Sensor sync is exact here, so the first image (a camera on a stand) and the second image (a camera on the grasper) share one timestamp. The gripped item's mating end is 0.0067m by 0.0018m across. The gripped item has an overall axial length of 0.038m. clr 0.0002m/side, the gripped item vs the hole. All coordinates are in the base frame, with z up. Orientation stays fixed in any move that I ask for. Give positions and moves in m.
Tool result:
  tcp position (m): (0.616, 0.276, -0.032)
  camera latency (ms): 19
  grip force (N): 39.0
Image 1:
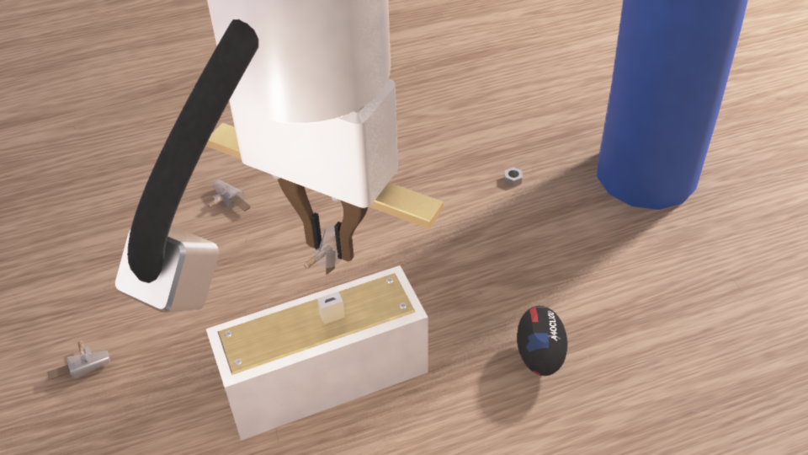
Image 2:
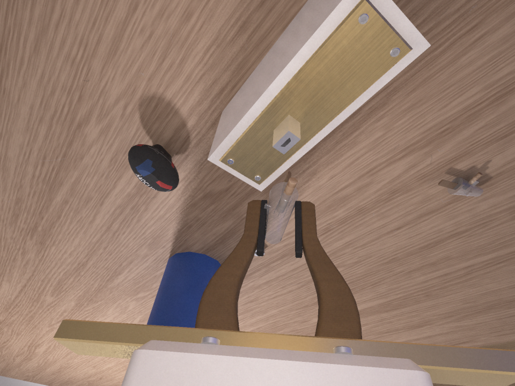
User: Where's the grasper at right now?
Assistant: (0.616, 0.276, -0.032)
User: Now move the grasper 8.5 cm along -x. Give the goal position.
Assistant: (0.531, 0.276, -0.032)
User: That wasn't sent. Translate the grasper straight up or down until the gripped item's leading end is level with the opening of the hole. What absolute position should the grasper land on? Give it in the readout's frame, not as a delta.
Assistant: (0.616, 0.276, -0.052)
